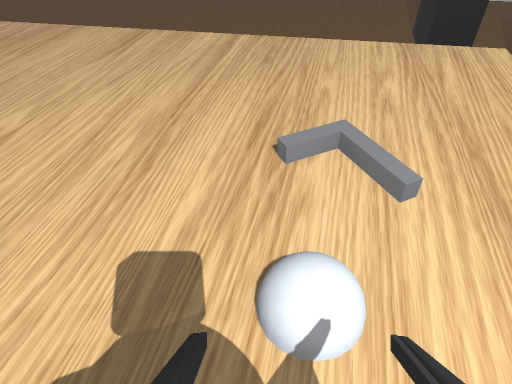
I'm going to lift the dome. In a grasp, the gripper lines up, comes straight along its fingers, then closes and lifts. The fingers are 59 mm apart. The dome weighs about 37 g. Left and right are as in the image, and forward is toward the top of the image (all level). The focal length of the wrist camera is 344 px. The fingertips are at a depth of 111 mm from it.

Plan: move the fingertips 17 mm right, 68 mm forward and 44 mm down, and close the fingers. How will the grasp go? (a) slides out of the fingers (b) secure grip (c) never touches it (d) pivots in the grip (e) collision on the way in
a

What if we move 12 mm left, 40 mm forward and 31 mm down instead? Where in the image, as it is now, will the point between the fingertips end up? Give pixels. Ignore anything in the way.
(260, 287)

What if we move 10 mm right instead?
(327, 340)

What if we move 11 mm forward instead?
(294, 309)

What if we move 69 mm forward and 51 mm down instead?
(281, 263)
